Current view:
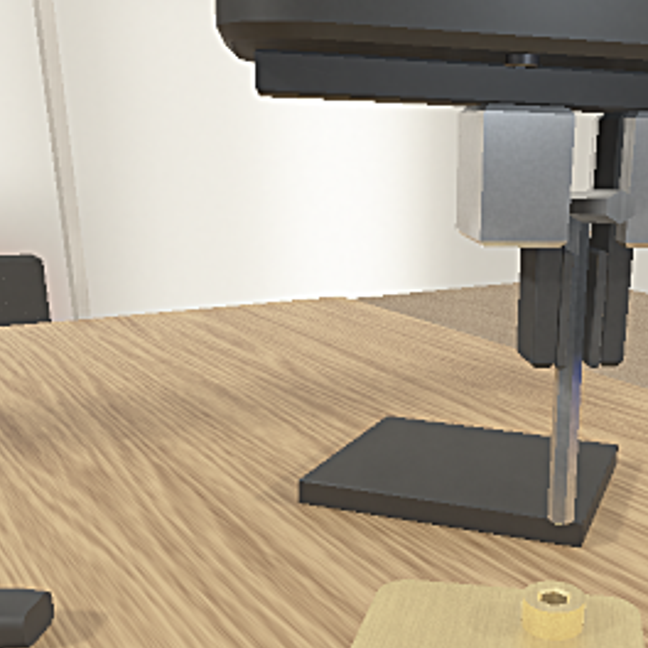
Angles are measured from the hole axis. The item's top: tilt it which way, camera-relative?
Toward the camera.
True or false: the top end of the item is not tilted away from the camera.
False
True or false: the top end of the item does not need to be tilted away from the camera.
True
